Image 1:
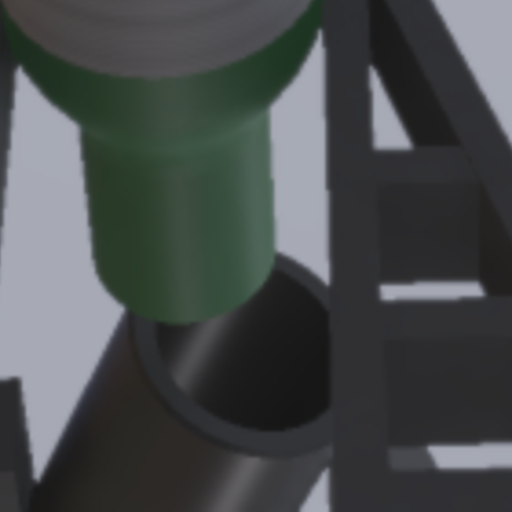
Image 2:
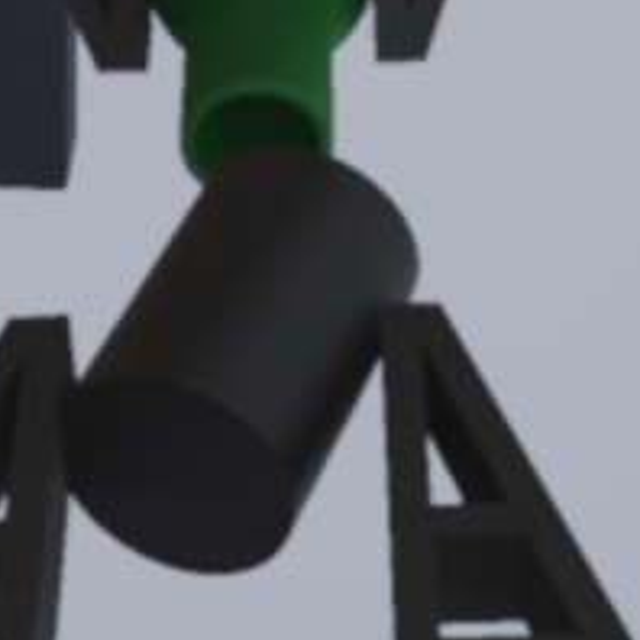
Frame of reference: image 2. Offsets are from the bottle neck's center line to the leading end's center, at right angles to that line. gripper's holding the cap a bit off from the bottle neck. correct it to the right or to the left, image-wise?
to the left
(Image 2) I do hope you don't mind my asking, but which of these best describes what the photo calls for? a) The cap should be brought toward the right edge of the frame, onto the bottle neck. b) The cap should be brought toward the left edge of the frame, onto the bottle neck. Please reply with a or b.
b
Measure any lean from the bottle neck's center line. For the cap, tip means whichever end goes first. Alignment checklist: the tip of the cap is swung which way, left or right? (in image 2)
right
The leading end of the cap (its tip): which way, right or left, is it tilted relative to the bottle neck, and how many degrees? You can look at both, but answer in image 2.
Right, 21°
